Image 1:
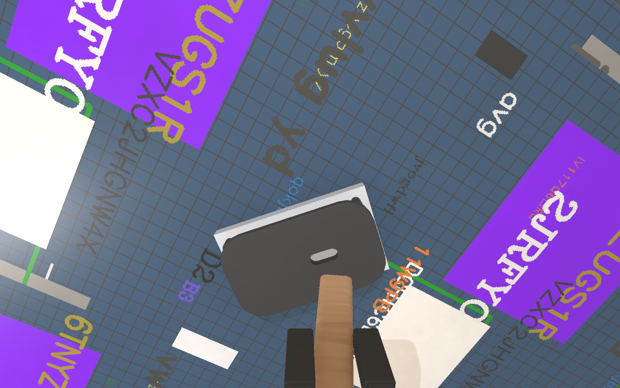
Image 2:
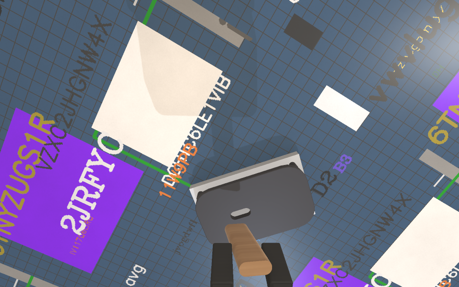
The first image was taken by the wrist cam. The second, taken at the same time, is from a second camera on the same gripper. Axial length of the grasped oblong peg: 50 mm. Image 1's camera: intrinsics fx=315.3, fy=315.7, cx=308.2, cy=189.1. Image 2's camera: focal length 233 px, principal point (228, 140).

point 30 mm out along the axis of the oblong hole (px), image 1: (329, 291)
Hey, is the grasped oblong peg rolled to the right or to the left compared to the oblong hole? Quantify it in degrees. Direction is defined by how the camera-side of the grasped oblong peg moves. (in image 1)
right, 19.3 degrees
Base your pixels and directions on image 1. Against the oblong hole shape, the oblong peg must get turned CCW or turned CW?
CCW
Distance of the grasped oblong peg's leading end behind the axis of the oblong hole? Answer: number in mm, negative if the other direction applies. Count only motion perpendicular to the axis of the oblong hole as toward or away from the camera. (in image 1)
2.1
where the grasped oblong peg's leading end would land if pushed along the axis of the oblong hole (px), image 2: (234, 212)
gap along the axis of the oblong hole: 19.1 mm
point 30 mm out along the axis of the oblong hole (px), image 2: (243, 241)
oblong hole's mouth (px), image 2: (240, 213)
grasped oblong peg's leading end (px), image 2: (236, 228)
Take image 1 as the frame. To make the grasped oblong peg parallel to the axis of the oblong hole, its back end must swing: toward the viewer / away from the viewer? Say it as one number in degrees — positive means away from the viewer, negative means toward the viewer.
-14.9
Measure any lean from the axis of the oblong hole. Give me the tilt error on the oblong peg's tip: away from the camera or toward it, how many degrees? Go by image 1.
Toward the camera, 14.9°
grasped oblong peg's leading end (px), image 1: (336, 279)
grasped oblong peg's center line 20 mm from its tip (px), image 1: (334, 317)
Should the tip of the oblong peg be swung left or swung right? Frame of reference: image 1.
It should be swung left.
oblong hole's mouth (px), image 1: (324, 256)
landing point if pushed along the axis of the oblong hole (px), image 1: (332, 259)
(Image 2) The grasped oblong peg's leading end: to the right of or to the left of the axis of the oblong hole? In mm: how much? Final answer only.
left, 4.0 mm
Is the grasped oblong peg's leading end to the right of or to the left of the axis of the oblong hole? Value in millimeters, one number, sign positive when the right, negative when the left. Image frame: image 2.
-4.0
